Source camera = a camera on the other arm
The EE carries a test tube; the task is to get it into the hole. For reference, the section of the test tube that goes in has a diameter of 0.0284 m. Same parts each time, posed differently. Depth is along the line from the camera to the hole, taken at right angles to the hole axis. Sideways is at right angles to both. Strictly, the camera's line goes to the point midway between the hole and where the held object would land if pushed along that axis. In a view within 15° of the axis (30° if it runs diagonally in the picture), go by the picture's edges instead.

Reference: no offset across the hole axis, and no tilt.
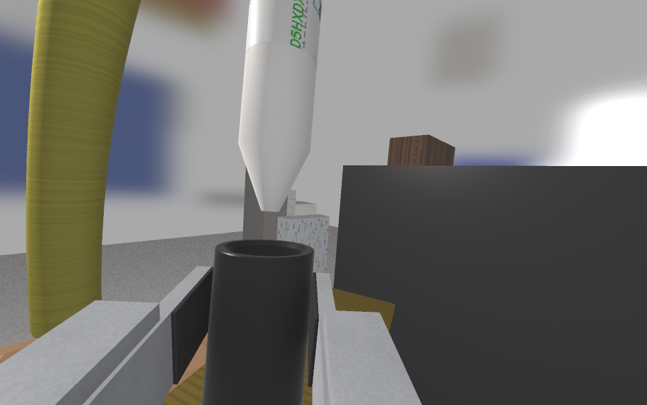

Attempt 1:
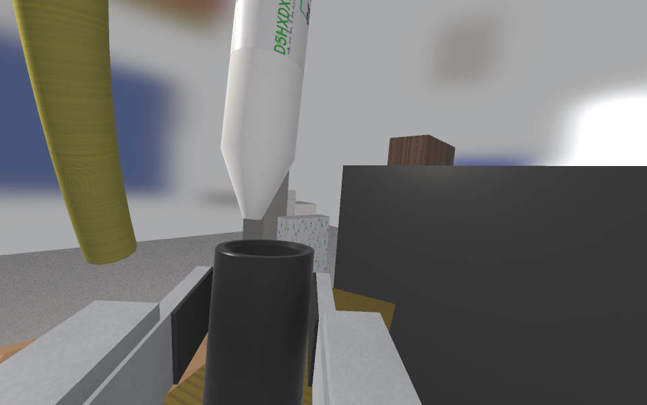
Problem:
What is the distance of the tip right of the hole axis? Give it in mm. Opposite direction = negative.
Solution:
-6.6

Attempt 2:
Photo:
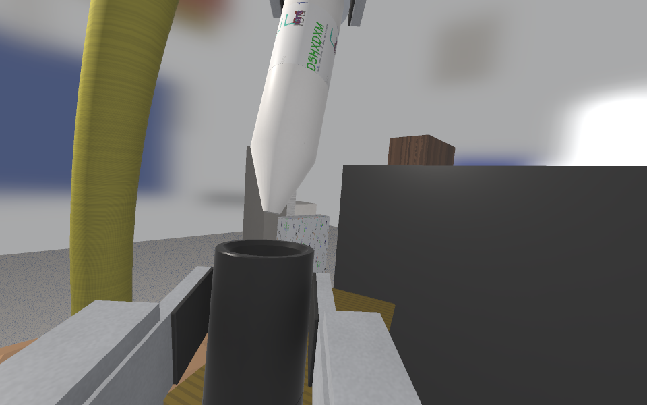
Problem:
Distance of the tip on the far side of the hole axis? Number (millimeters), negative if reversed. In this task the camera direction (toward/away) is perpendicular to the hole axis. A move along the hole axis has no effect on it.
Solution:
3.5
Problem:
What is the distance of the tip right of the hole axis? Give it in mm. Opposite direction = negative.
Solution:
0.6

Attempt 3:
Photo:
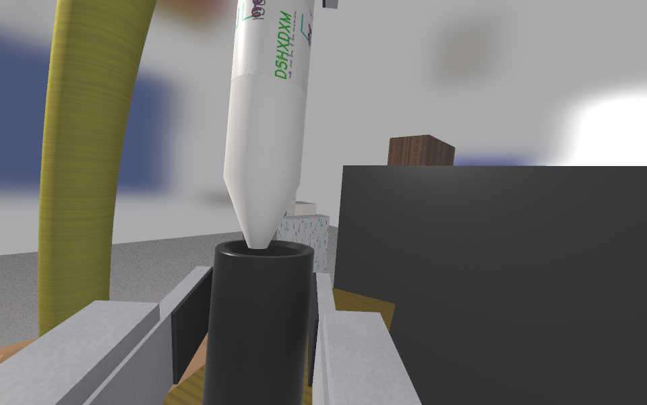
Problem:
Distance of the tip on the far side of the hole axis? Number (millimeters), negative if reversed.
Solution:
-3.8
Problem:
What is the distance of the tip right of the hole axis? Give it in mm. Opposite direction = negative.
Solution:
-3.6

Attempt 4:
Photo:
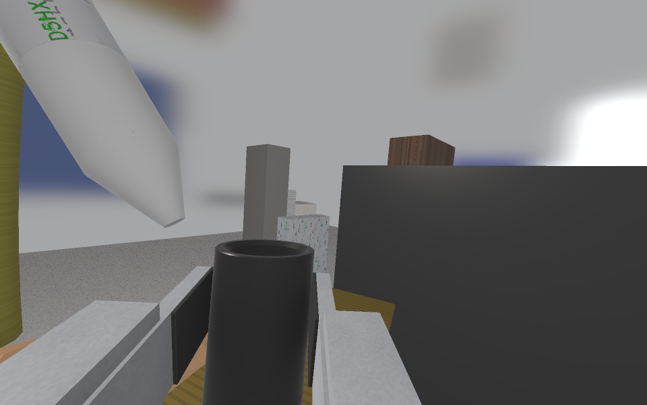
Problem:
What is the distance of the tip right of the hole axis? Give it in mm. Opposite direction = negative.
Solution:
-33.0

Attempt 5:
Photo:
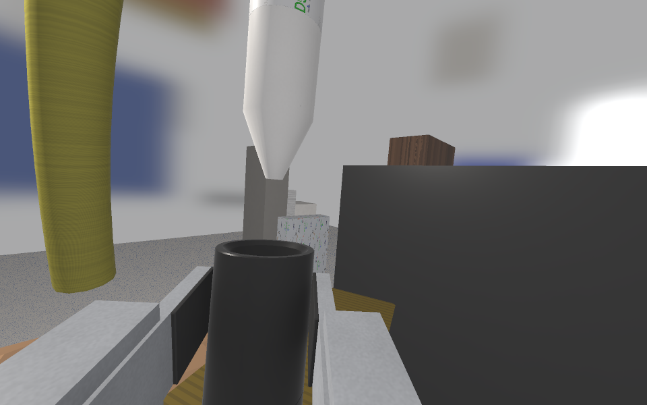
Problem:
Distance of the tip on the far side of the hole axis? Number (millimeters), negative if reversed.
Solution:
5.1
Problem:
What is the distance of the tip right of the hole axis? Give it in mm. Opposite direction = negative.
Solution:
0.5
